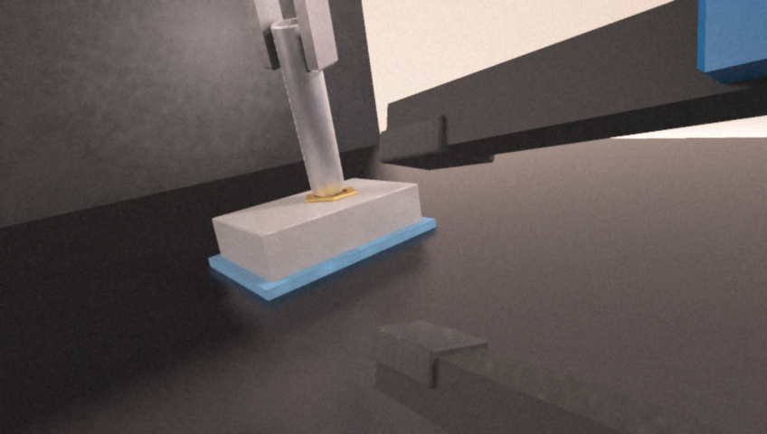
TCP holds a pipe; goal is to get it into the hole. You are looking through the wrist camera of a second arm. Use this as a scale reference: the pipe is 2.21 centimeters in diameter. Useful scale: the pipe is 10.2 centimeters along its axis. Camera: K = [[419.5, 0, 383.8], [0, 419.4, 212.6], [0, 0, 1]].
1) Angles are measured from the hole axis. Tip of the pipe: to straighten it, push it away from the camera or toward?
Toward

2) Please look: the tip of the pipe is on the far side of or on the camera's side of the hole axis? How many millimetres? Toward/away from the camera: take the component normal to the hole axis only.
Unclear from this view: probably between 3.0 mm to the camera's side and 11.0 mm to the far side. I'd look again from closer, or from another side.

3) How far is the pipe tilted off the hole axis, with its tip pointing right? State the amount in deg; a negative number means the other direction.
2

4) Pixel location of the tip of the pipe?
(328, 187)

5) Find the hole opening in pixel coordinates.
(330, 193)

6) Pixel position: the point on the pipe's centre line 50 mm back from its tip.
(312, 116)

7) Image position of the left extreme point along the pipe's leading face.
(311, 190)

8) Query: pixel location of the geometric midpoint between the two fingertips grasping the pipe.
(300, 66)

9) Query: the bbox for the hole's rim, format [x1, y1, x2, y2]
[313, 188, 347, 197]

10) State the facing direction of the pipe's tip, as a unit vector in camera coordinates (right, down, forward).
[0.11, 0.81, 0.58]

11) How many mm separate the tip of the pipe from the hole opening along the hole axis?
4.0 mm

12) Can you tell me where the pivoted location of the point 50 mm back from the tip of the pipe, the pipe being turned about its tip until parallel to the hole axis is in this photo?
(314, 110)

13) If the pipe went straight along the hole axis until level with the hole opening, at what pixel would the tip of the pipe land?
(329, 193)
